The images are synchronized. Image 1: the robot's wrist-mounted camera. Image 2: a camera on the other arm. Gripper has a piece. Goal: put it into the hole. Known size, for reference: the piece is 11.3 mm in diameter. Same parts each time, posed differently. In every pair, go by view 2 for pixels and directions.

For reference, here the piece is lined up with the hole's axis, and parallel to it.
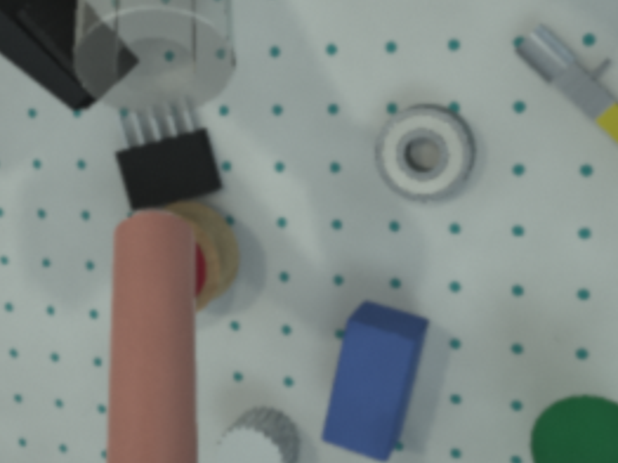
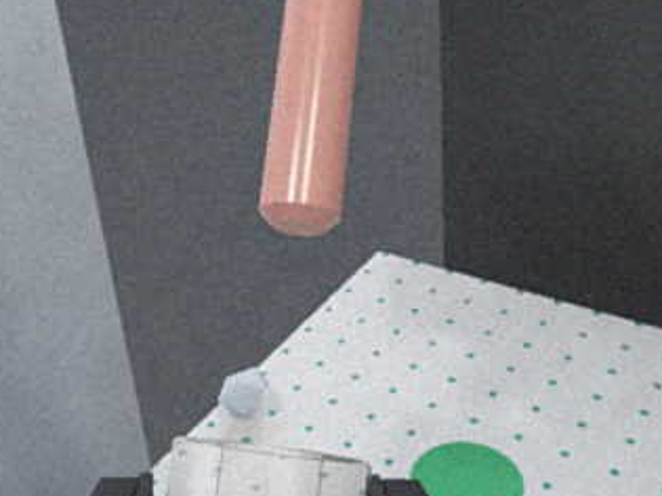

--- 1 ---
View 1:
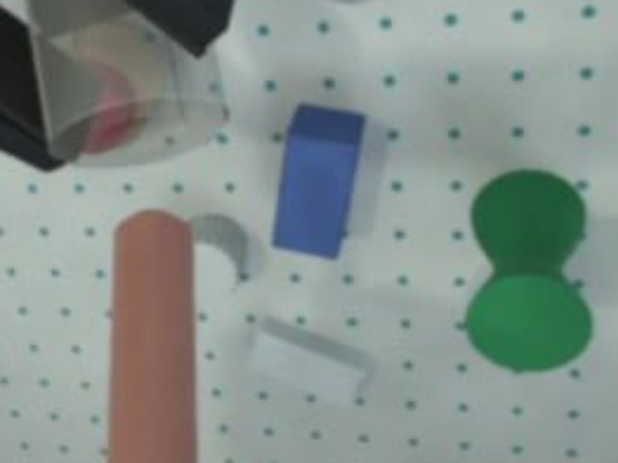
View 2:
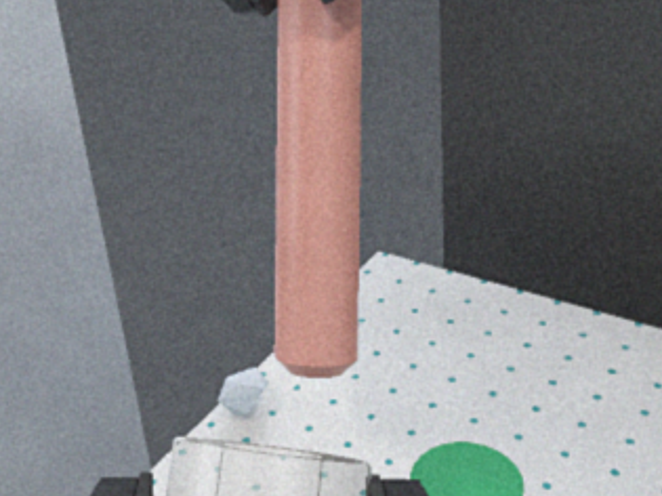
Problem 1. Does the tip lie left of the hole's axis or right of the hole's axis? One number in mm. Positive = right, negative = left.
4.6
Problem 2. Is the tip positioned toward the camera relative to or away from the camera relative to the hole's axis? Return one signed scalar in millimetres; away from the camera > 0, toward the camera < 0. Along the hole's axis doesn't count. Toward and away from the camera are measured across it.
4.2
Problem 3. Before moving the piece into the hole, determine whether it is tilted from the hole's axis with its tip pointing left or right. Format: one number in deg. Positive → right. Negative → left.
6
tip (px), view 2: [316, 372]

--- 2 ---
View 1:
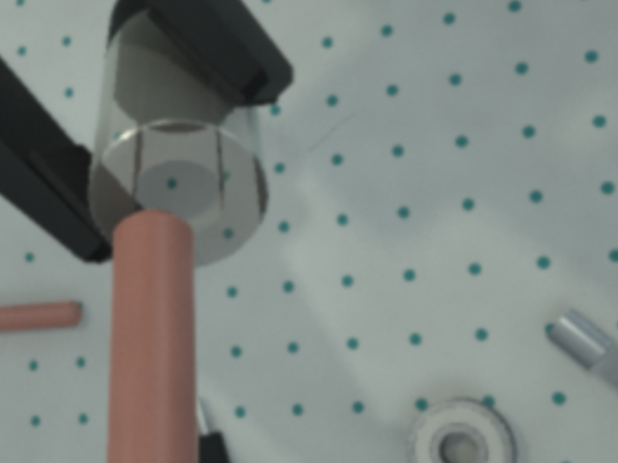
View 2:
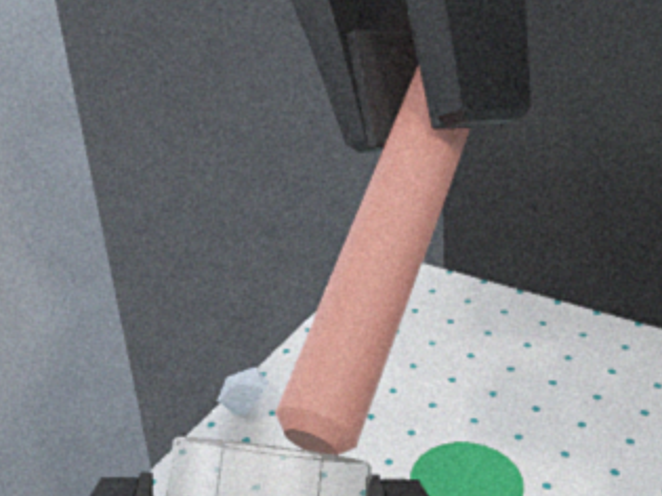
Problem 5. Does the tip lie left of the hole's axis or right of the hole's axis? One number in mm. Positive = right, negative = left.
4.7
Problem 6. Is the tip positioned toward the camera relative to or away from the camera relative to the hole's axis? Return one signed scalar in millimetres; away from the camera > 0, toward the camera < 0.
-0.4
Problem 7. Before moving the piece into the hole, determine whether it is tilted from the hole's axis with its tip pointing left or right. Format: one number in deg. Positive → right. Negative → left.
-15
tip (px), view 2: [310, 443]

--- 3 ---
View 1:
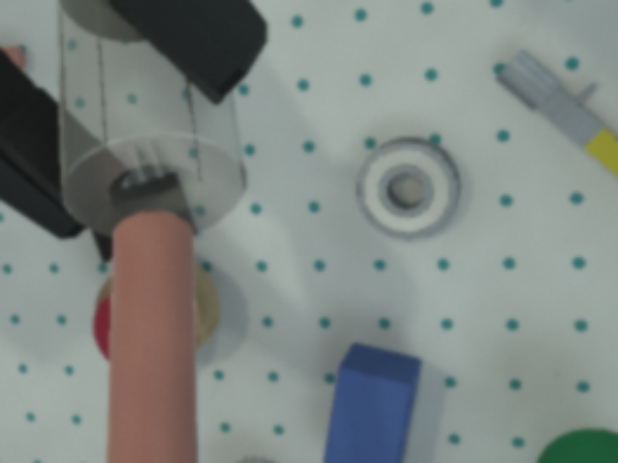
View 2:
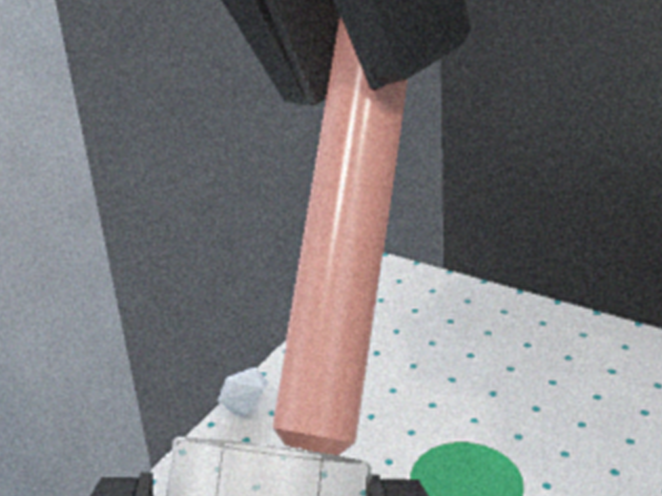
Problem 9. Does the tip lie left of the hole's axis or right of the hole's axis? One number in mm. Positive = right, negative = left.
5.0
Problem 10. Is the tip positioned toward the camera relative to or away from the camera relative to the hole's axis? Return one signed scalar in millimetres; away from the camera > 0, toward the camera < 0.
4.2
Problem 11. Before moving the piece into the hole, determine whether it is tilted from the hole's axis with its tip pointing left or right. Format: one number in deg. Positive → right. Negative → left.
-3
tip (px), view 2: [311, 450]

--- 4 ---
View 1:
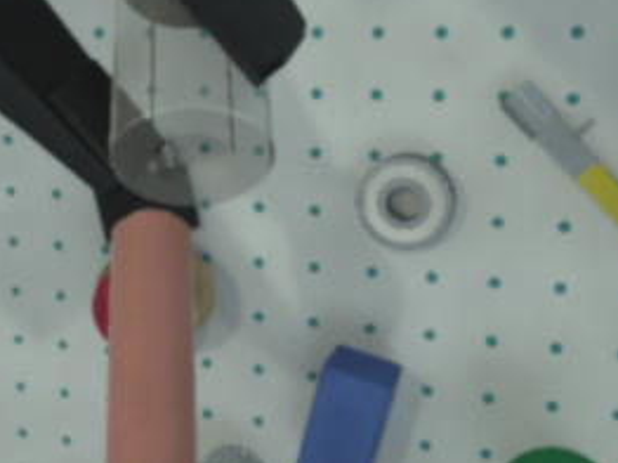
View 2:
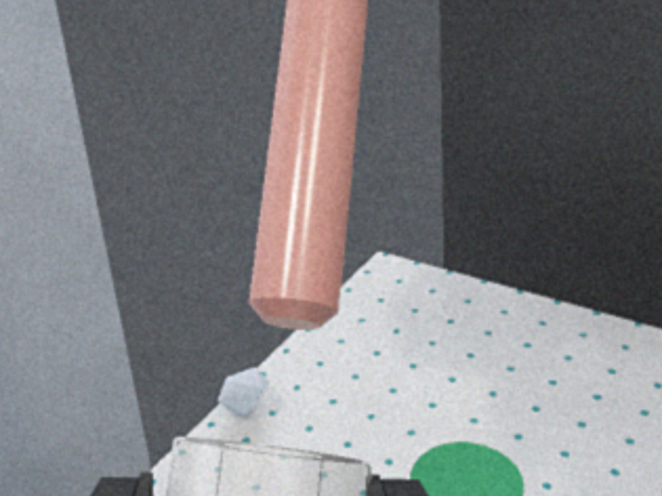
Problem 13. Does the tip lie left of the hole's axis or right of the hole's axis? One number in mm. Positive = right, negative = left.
0.6
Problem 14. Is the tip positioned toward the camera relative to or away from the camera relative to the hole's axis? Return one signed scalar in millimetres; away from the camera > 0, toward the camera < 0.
-7.9
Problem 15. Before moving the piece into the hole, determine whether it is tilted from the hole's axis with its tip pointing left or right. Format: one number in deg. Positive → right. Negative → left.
0
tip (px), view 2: [292, 323]
